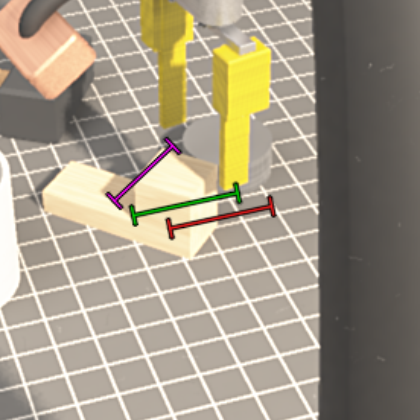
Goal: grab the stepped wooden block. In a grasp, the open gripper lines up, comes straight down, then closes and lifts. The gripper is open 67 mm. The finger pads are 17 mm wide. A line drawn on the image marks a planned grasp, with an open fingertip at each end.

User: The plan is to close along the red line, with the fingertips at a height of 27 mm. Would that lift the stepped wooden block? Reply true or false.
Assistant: false
